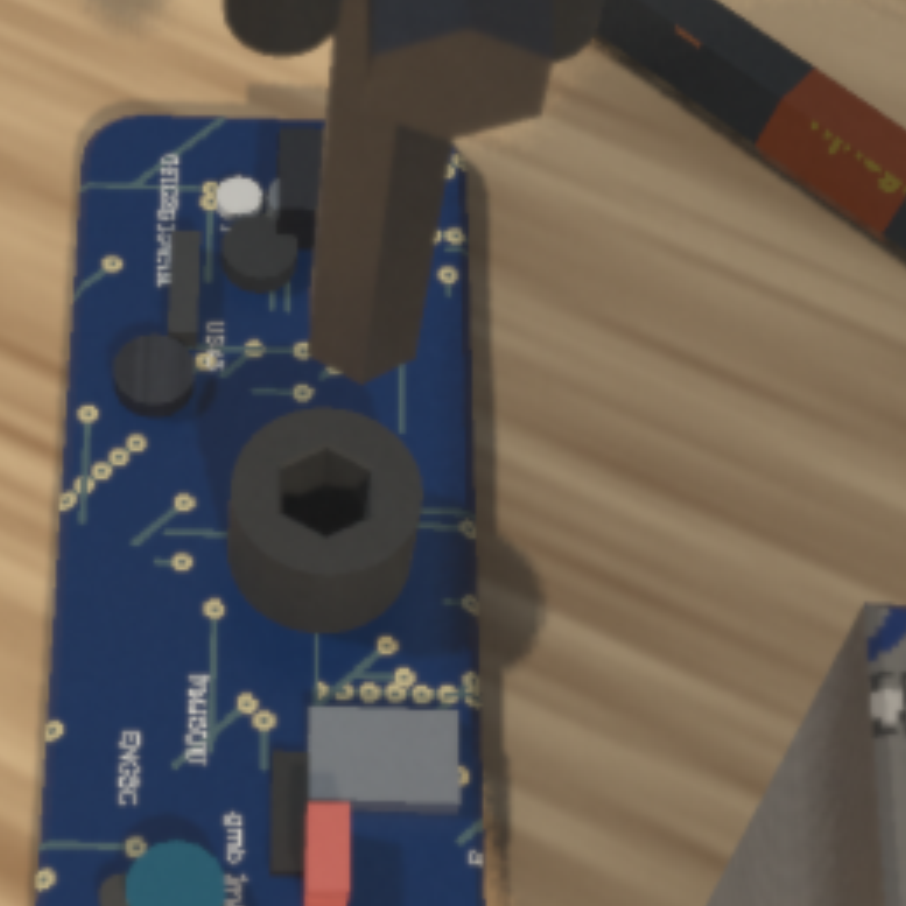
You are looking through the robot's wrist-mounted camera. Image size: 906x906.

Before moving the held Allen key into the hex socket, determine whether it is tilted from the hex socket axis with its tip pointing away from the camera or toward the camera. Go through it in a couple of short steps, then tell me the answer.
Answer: If it were straight, the held Allen key would be seen about 33° from end-on
It's seen about 27° from end-on
Its upper end leans 33 - 27 = 6° toward the camera, so its tip points away from the camera
So: away
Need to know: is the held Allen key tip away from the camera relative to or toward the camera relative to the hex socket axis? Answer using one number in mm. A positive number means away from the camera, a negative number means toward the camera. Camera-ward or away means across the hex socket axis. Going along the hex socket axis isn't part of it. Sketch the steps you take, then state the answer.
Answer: Tip at [361, 333], hex socket at [326, 489]
Gap along the axis ≈ 40.4 mm
Pushed straight in, it lands at [320, 643]
Its miss has a component of 153.1 px toward the camera
Scale that way ≈ 12.2 px/mm
Offset = 153.1 / 12.2 = 12.5 mm
So: -12.5
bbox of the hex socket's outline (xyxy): [282, 448, 371, 532]
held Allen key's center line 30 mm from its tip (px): [399, 43]
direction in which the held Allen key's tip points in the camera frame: [0.01, 0.39, 0.92]
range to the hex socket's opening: 19.5 cm
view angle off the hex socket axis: 30°
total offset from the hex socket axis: 12.6 mm
